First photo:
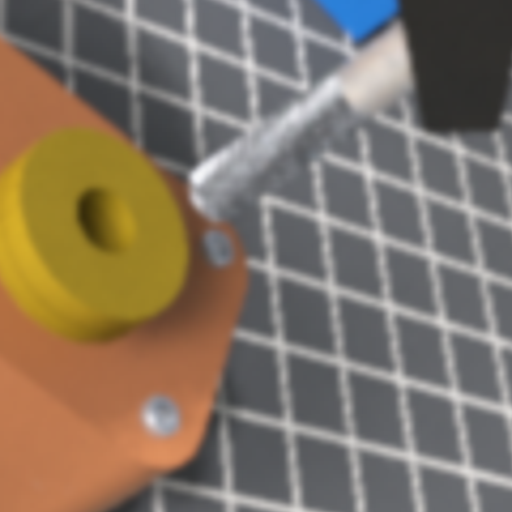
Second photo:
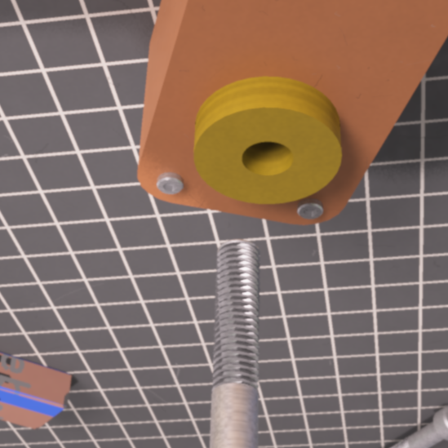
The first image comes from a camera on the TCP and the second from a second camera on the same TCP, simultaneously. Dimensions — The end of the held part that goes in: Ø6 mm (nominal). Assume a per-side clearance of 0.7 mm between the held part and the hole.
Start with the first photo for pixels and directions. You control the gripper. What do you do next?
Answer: Move the held part 4.3 mm toward the top of the picture and 1.6 mm to the far side. Then slide it straight in.
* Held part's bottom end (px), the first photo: [212, 195]
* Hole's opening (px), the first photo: [105, 220]
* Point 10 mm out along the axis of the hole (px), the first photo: [166, 175]
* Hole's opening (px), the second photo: [267, 158]
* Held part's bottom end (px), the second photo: [238, 250]
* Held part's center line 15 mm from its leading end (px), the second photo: [236, 346]
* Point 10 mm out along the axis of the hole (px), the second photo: [267, 214]
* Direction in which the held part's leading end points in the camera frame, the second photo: [0.02, -0.82, 0.58]
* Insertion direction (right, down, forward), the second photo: [0.01, -0.82, 0.58]
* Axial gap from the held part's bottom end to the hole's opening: 14.6 mm
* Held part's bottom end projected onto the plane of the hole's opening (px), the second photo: [239, 168]
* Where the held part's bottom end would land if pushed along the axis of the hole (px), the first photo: [120, 262]

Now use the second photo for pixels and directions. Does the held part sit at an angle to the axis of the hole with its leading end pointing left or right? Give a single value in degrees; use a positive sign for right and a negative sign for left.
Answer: 0
